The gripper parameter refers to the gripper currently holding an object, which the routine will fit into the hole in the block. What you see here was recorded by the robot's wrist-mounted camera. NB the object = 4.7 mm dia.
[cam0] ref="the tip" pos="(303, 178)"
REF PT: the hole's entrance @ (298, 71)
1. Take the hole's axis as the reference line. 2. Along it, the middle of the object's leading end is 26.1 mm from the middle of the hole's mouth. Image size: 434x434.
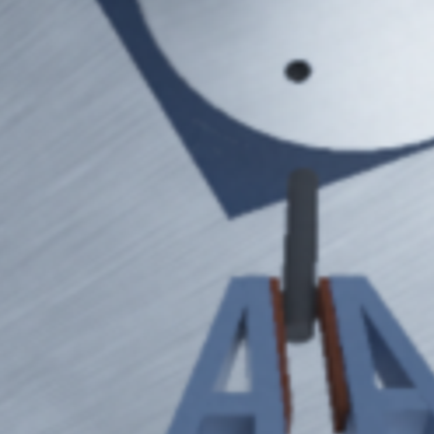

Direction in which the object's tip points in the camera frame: [0.12, -0.61, 0.79]
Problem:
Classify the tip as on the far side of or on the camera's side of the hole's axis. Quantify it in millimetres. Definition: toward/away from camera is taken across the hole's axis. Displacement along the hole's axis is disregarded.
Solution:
1.9 mm to the far side
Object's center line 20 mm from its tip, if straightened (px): (313, 273)
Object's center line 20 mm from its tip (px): (299, 275)
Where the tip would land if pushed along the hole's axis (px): (292, 81)
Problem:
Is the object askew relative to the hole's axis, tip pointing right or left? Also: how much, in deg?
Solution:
5 degrees right
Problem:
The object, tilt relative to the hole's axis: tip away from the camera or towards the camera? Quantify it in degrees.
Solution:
0 degrees
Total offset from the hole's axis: 2.2 mm
